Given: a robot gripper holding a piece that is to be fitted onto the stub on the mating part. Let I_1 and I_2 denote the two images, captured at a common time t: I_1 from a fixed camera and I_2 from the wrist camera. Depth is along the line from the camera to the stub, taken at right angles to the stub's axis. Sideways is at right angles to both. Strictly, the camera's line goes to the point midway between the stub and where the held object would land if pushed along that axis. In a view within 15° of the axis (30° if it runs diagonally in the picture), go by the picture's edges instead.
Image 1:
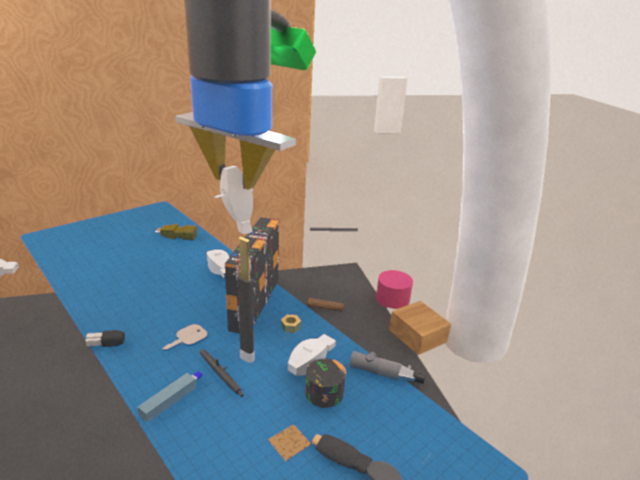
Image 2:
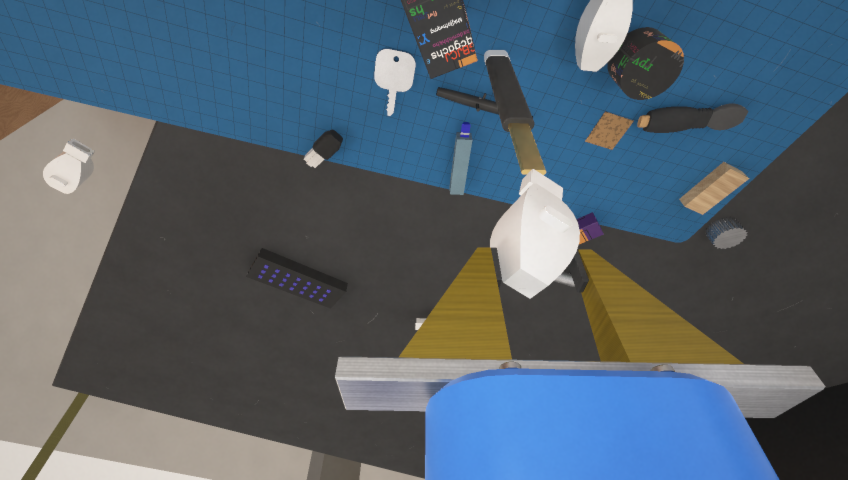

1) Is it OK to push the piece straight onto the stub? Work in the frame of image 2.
Not yet. Tilt the piece's tail end 15° right and 9° farther from the camera, pivoting on its leading end. Turn it 25° counterclockwise, as seen from its tail end. Shift the piece 2 mm left and 1 mm closer to the camera. Then guide it straight on.
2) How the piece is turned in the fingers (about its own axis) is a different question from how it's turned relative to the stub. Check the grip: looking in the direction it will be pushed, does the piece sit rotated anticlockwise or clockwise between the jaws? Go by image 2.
It sits rotated clockwise between the jaws.
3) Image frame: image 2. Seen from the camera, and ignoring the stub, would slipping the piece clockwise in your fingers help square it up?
No
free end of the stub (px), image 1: [243, 239]
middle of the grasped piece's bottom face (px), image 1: [245, 231]
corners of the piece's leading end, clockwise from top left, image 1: [238, 231], [246, 229], [252, 232], [244, 234]
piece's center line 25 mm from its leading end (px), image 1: [238, 204]
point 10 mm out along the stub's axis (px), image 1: [243, 229]
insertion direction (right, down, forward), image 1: [-0.05, 0.88, 0.47]
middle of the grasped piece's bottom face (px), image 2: [542, 184]
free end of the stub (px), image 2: [533, 172]
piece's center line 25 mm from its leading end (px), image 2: [536, 220]
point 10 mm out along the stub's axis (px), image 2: [538, 186]
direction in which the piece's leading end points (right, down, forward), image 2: [0.31, -0.65, 0.70]
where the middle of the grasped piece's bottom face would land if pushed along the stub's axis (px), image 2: [538, 172]
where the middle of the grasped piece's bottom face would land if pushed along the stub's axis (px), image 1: [245, 240]
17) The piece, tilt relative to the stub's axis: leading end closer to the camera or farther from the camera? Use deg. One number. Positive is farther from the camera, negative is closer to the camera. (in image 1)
-13
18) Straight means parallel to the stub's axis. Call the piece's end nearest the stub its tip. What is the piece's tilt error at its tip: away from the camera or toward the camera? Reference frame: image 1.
The tip is off by 13° toward the camera.
